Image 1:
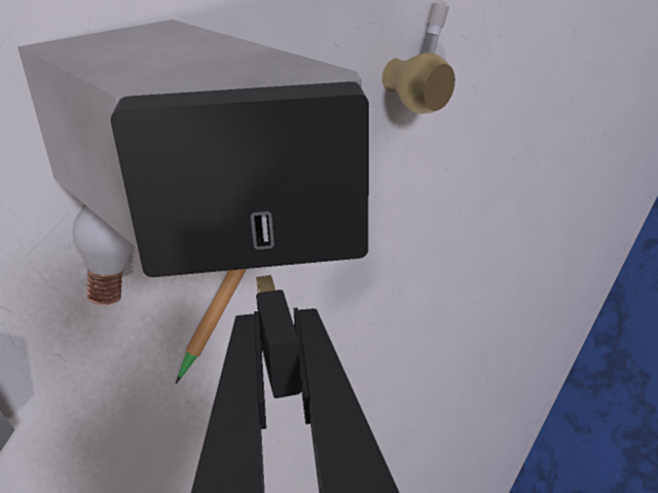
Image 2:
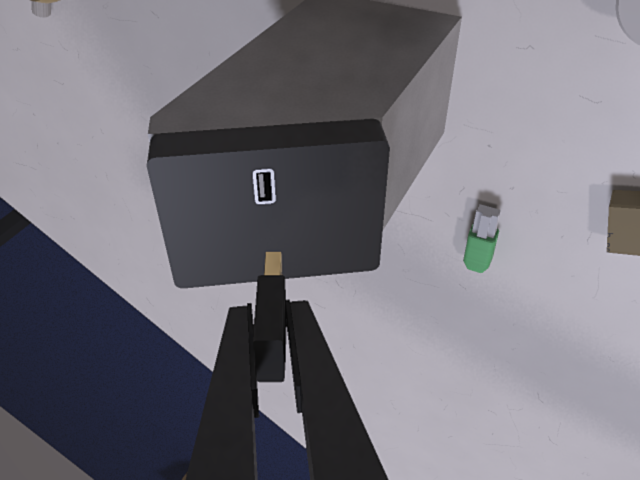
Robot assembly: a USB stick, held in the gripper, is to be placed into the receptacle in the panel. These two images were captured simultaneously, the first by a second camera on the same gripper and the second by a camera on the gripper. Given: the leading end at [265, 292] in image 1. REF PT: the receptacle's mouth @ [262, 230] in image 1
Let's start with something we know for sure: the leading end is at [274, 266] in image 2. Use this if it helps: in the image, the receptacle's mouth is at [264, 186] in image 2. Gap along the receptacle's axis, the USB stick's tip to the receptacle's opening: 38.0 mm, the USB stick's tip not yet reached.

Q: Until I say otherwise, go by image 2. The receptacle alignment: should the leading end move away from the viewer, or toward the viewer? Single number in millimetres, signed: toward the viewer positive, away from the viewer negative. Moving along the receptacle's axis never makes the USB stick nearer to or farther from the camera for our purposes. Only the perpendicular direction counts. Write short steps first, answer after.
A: Image 2: leading end at [274, 266], receptacle at [264, 186]
Image 1: leading end at [265, 292], receptacle at [262, 230]
Let g be the gap along the axis, d the offset away from image 2's camera, and s the offset to the right in image 2
s ≈ 0.6 mm
In image 2 it looks 23.4 mm out along the axis: 0.6 g + 0.8 d = 23.4
In image 1 it looks 18.0 mm out along the axis: 0.49 g - 0.87 d + 0.03 s = 18.0
Solving: g = 38.0 mm, d = 0.7 mm
=> 0.7
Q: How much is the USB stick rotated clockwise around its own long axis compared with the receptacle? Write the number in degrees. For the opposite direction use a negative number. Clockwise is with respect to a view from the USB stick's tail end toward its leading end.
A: 1
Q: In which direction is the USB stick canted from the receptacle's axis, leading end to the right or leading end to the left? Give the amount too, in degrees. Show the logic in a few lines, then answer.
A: Leading end at [274, 266]
30 mm back along its center line: [270, 347]
If it were straight, that would be at [282, 347]
The difference has a component of 12.6 px to the left
At about 3.89 px/mm, that's 12.6 / 3.89 = 3.2 mm
Its tail end leans asin(3.2 / 30) = 6° that way, so its leading end points to the right
=> Right, 6°
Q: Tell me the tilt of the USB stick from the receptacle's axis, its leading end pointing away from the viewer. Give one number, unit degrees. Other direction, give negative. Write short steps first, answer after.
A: If it were straight, the USB stick would be seen about 45° from end-on
It's seen about 45° from end-on
Its tail end leans 45 - 45 = 0°
=> 0
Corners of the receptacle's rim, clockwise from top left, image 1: [253, 215], [268, 214], [271, 245], [256, 246]
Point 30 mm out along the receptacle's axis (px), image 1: [266, 278]
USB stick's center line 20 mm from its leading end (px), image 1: [276, 334]
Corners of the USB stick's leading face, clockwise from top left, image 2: [265, 251], [281, 251], [282, 280], [267, 280]
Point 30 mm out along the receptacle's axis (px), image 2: [270, 246]
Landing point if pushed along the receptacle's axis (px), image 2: [266, 188]
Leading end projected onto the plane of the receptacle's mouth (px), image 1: [260, 229]
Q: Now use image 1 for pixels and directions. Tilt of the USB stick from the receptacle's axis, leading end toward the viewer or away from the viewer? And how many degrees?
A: 0°
